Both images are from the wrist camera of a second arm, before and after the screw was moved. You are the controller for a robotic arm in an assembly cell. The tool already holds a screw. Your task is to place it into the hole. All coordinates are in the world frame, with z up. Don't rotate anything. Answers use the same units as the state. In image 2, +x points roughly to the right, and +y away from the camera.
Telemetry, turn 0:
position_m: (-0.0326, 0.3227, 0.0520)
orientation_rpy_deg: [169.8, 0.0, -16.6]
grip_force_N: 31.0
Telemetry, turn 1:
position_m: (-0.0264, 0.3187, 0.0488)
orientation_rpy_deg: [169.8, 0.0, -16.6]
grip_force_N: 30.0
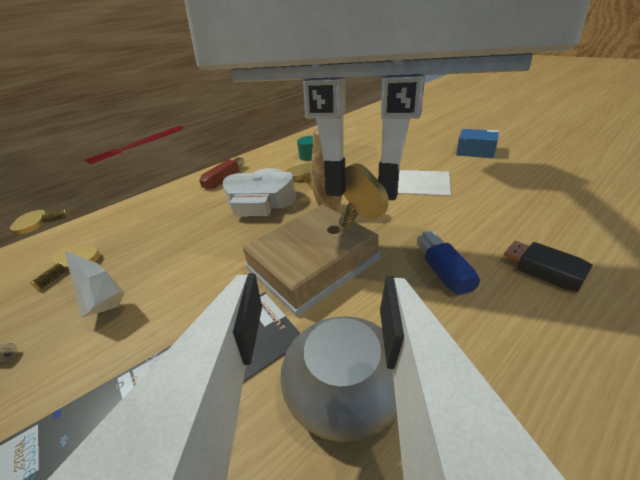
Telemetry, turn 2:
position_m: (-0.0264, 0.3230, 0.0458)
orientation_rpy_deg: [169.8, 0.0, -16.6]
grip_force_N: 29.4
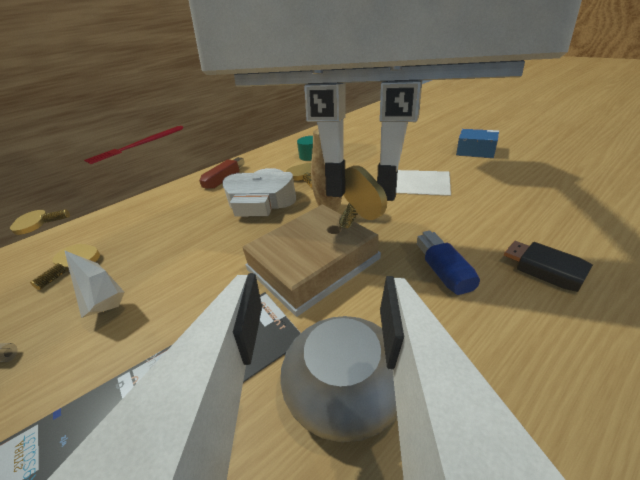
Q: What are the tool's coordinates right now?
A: (-0.0264, 0.3230, 0.0458)
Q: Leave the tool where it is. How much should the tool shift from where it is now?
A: (0.0000, 0.0000, 0.0000)
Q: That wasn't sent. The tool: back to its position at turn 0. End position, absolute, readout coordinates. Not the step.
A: (-0.0326, 0.3227, 0.0520)
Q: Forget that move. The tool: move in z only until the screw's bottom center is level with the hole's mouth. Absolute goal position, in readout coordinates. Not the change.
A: (-0.0264, 0.3230, 0.0439)
